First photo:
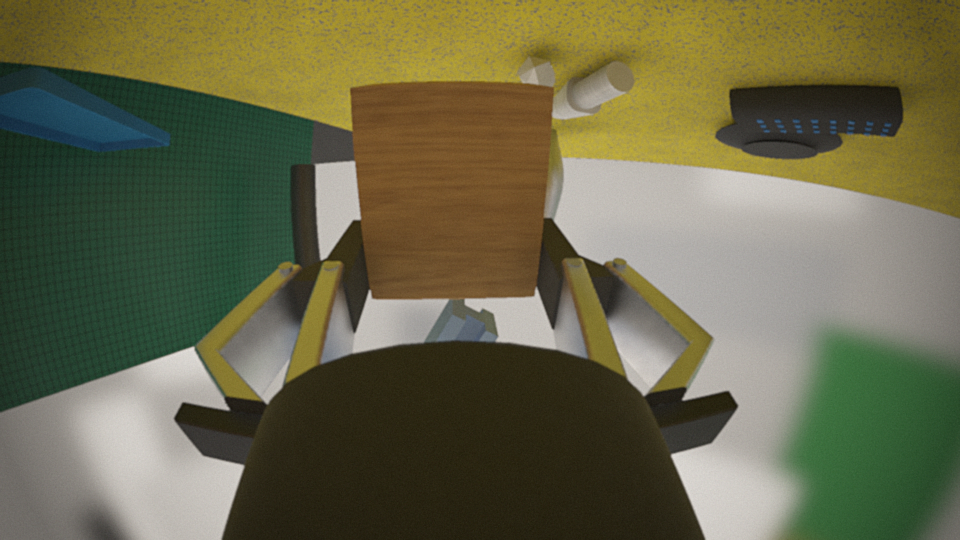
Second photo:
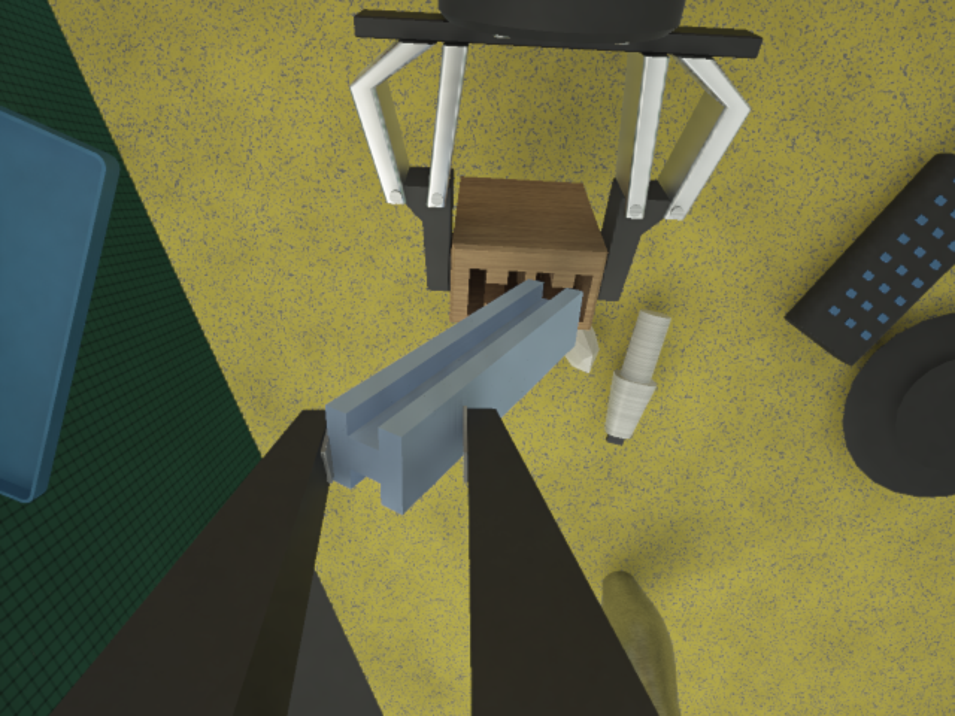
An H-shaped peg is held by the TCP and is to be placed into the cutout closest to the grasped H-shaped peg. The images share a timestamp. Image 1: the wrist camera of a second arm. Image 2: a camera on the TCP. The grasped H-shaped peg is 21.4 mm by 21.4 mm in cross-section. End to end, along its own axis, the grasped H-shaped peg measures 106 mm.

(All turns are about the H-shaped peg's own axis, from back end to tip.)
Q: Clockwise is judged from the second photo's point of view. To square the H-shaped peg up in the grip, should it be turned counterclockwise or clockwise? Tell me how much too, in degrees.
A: 3° counterclockwise
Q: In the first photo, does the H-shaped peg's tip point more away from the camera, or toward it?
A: toward
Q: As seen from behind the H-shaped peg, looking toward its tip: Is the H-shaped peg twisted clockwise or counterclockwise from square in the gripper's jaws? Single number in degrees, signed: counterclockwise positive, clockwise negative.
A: -3
